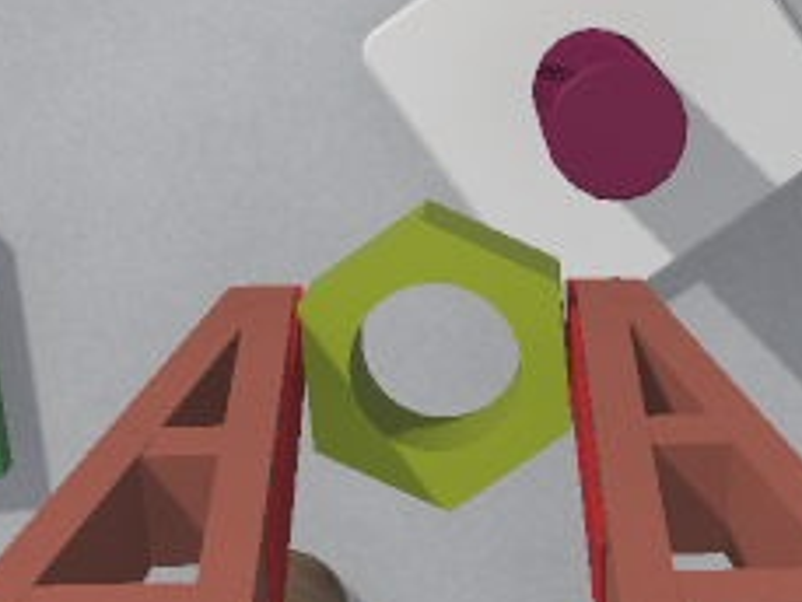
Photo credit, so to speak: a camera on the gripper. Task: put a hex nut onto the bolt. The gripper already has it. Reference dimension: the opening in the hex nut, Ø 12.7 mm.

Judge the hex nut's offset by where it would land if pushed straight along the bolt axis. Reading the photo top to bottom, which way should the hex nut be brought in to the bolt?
Toward the top
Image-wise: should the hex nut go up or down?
Up
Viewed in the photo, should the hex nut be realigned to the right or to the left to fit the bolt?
Right
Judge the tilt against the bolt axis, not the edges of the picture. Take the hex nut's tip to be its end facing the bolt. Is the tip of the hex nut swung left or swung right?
It's swung right.
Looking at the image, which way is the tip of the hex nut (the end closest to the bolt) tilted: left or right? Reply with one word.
right
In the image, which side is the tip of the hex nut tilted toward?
Right
